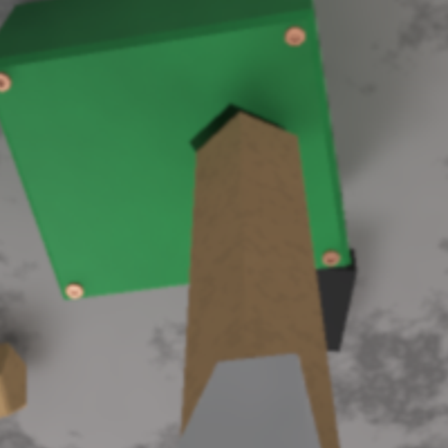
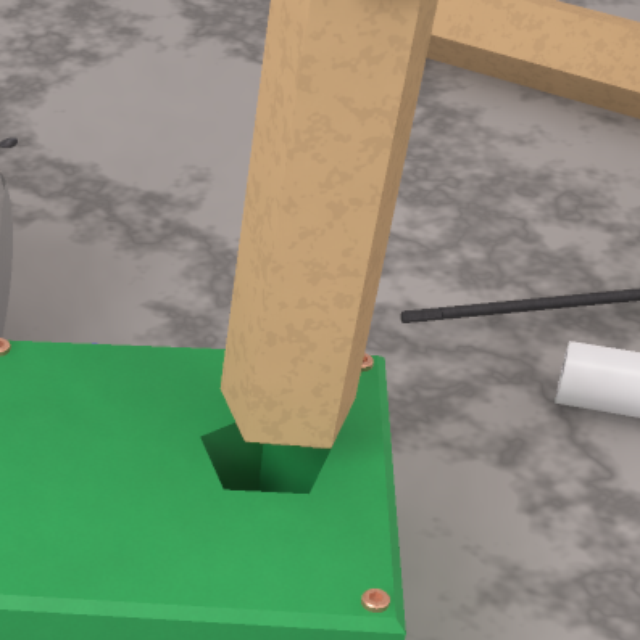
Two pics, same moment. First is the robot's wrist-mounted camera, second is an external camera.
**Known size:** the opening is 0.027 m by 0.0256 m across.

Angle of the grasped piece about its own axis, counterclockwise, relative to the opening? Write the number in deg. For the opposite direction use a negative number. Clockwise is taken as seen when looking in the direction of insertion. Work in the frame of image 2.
0
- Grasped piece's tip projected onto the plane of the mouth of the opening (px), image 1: [250, 139]

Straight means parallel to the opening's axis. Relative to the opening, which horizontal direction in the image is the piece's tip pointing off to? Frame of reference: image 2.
Left

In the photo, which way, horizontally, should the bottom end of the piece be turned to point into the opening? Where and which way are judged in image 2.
Right

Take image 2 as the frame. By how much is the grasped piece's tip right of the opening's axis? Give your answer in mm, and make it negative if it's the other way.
+3.0

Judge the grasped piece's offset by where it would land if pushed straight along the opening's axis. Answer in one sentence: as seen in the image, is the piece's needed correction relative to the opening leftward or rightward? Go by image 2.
Its needed correction is leftward.
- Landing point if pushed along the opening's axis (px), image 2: [282, 446]
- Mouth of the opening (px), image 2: [266, 453]
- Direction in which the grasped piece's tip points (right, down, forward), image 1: [-0.02, -0.51, 0.86]
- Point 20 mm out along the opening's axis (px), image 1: [237, 188]

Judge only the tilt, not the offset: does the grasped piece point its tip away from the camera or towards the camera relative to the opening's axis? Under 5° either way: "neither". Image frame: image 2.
neither
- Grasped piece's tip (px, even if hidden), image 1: [249, 156]
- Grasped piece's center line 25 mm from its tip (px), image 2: [304, 309]
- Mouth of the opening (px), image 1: [240, 148]
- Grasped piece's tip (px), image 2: [286, 411]

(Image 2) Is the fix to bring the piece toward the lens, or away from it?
Toward the lens, 2.7 mm.

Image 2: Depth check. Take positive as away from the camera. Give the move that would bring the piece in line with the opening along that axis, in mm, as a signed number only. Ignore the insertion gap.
-2.7

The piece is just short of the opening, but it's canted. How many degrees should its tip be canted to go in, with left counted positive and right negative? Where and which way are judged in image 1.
-2°

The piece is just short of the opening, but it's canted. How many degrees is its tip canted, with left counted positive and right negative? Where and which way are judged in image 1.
+2°
